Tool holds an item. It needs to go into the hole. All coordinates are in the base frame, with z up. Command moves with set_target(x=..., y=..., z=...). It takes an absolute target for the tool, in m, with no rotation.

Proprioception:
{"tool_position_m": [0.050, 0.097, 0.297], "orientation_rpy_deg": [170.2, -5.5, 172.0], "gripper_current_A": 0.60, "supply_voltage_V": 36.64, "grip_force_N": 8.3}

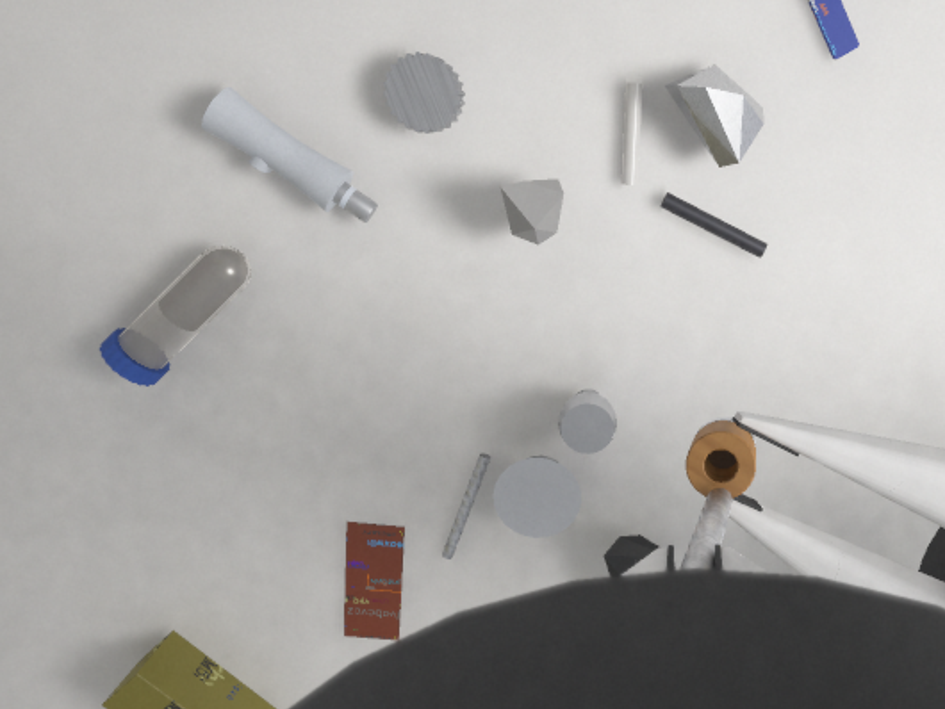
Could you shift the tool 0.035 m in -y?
set_target(x=0.050, y=0.062, z=0.297)
